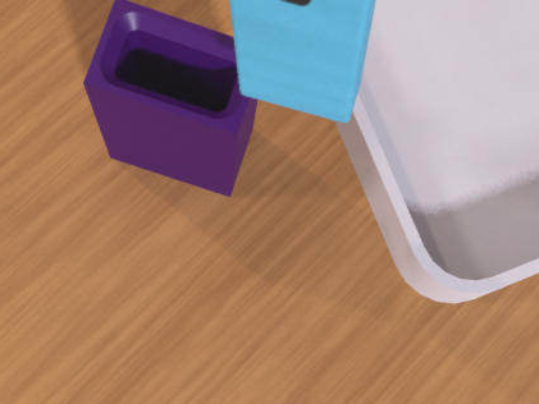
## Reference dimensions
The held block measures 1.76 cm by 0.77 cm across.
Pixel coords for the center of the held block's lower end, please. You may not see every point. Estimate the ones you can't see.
(300, 90)

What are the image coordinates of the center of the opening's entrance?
(176, 65)

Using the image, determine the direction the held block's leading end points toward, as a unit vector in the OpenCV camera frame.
[-0.01, 0.23, 0.97]

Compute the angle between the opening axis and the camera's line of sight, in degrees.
26°

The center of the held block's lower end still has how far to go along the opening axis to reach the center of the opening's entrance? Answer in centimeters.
0.76 cm

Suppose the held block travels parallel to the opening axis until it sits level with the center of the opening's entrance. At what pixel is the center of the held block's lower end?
(294, 110)

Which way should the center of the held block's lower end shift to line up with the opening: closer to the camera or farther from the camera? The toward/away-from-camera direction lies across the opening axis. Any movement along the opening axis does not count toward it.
farther

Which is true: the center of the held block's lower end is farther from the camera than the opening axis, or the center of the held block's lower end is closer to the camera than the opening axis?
closer

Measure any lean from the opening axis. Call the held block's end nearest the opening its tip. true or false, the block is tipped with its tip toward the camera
true

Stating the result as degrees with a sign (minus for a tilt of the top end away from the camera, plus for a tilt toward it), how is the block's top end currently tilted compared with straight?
-4°

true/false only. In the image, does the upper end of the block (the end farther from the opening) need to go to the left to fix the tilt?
false

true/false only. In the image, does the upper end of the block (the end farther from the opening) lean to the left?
true
